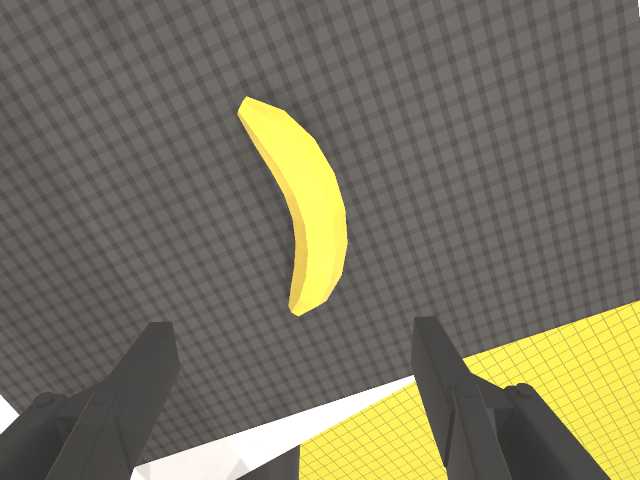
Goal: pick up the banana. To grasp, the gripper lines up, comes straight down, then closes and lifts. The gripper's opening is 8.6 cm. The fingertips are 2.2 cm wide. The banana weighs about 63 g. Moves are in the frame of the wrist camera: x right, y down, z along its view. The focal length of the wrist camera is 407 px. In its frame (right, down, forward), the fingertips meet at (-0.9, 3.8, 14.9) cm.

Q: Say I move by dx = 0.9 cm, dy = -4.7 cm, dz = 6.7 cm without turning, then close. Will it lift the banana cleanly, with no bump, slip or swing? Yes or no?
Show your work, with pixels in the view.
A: Open fingertips: (237, 224) and (399, 221)
Their height above the table: 3.2 cm
Way in: clear.
Between the pads: nothing. They close 0.6 cm short of it.
Answer: No
